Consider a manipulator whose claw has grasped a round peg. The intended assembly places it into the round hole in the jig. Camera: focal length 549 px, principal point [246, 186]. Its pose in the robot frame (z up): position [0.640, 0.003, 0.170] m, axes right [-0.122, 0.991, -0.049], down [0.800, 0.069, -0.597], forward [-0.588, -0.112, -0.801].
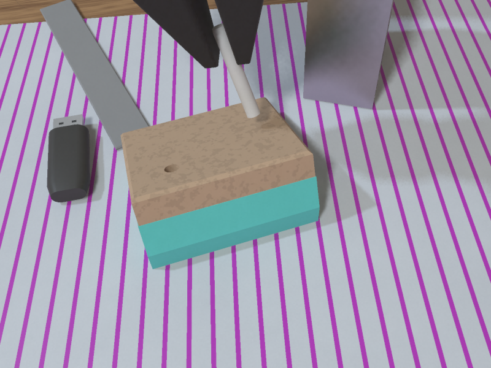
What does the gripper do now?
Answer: Swing the round peg's back end 11.5° right and 3.3° to the near side, pivoting on its leading end. Shift the round peg 37 mm left and 19 mm to the near side. Then guide it straight in.
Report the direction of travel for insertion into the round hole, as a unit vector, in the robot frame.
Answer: [0.34, 0.15, -0.93]
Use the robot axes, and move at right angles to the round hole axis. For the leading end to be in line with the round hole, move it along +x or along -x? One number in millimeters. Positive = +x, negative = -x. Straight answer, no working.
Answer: 28
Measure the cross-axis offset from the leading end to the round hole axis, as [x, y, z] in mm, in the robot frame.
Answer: [28.1, -30.5, 5.3]
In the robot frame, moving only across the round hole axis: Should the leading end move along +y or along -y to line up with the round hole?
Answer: -y
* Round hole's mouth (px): [171, 168]
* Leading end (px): [253, 114]
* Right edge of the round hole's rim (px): [179, 166]
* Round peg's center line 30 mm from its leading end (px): [227, 48]
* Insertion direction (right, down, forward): [0.16, 0.84, 0.53]
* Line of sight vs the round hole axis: 61.9°
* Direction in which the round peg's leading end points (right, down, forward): [0.36, 0.81, 0.47]
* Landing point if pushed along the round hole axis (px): [256, 129]
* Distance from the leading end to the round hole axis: 42 mm
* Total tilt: 12.0°
